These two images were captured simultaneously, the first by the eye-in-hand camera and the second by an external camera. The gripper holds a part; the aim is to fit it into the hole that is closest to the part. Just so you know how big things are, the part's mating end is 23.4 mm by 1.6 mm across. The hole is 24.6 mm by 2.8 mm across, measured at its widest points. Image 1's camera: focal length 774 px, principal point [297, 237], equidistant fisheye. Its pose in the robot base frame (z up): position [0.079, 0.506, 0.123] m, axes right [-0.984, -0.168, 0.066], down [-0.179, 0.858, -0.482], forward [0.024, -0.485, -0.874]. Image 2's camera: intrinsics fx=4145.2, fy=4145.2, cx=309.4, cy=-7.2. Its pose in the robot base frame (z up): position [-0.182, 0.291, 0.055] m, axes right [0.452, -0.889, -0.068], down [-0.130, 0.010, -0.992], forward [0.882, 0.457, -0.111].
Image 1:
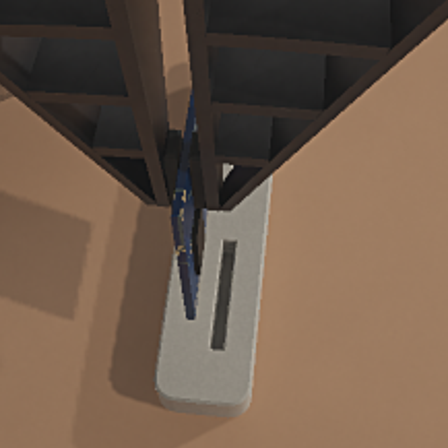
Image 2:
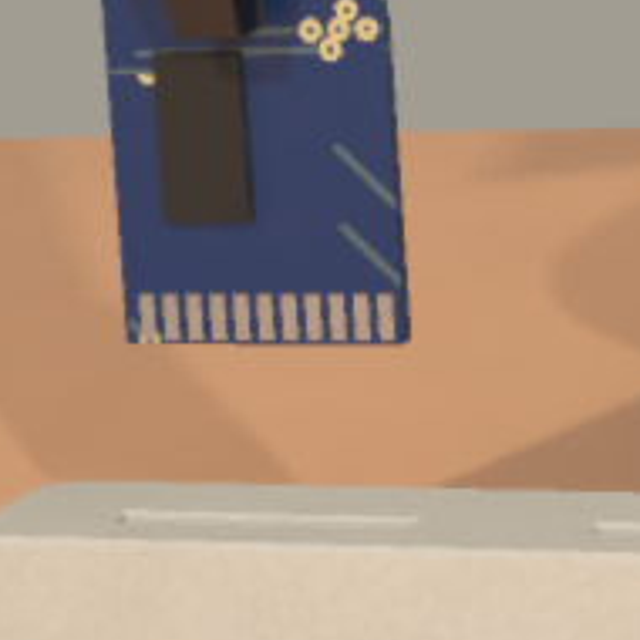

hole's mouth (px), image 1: [223, 293]
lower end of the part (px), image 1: [198, 263]
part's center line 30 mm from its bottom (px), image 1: [189, 175]
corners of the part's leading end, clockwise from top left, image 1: [200, 210], [208, 210], [195, 320], [186, 319]
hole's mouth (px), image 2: [261, 519]
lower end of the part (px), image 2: [267, 343]
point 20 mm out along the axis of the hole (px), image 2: [243, 266]
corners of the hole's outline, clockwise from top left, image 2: [109, 520], [124, 511], [415, 518], [403, 527]
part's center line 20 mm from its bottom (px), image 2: [250, 91]
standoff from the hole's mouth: 13 mm
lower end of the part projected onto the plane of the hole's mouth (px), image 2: [279, 505]
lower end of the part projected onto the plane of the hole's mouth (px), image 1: [201, 292]
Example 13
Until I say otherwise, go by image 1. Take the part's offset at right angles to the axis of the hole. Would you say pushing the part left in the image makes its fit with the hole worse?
Yes
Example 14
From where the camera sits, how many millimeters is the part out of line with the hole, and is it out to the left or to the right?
4 mm, to the left
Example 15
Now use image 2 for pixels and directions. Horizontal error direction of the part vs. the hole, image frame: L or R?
R
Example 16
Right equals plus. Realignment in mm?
-1 mm
